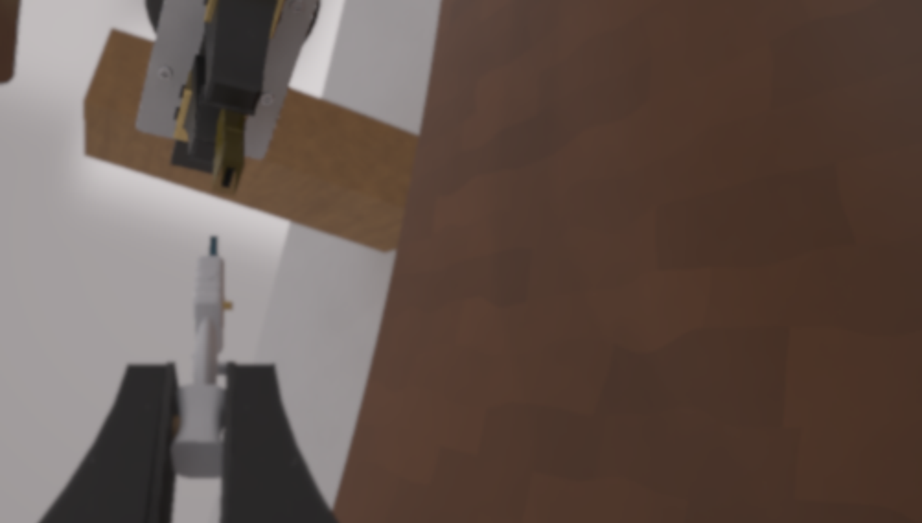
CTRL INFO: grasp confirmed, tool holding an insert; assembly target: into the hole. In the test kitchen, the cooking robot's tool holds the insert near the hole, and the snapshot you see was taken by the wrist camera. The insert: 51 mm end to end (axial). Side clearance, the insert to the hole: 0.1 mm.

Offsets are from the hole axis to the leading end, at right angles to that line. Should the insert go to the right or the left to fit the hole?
It should go to the right.

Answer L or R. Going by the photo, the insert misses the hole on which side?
L

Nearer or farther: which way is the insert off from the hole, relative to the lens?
Farther

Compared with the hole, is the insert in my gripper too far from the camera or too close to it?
It's too far from the camera.

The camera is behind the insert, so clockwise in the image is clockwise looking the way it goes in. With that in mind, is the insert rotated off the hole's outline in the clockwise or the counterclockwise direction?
It's rotated off in the counterclockwise direction.

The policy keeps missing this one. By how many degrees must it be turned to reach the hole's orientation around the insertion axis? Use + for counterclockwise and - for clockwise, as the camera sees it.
-16°
